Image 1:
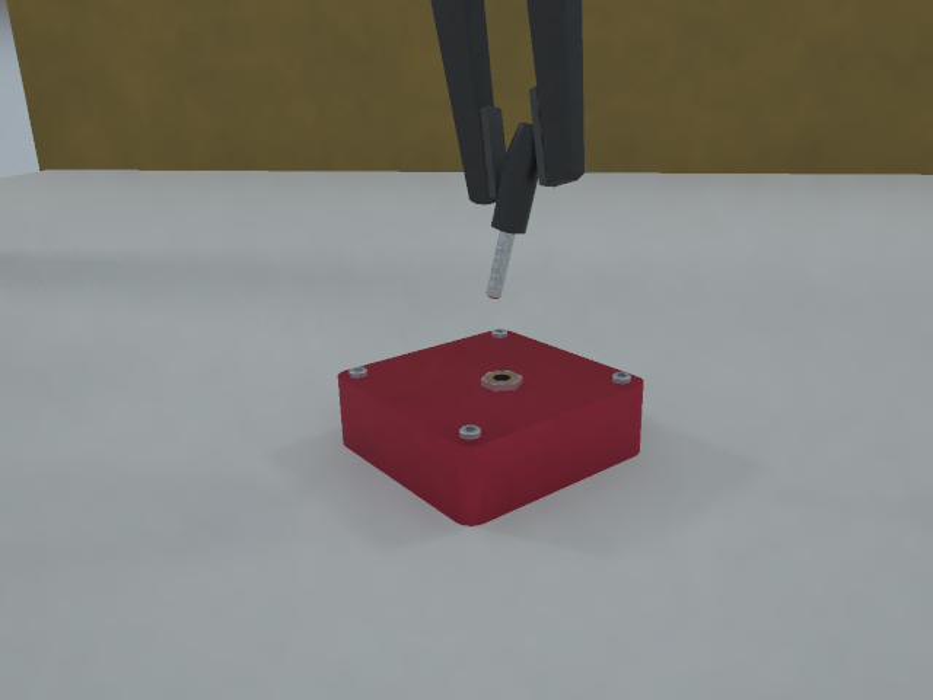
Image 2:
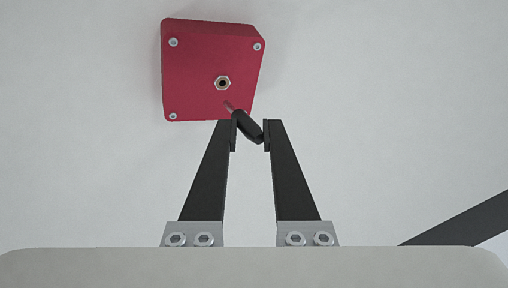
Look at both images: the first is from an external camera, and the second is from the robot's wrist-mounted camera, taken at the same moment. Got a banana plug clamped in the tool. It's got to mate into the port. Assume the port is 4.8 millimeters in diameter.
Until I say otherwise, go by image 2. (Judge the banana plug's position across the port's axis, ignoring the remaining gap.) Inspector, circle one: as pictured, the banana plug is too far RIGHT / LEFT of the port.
Left

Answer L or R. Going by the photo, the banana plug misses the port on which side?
L

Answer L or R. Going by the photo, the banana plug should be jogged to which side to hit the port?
R

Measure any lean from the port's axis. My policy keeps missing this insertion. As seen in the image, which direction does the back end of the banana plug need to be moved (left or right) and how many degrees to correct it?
Left, 12 degrees

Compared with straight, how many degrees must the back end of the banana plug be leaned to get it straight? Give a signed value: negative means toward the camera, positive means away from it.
+6°
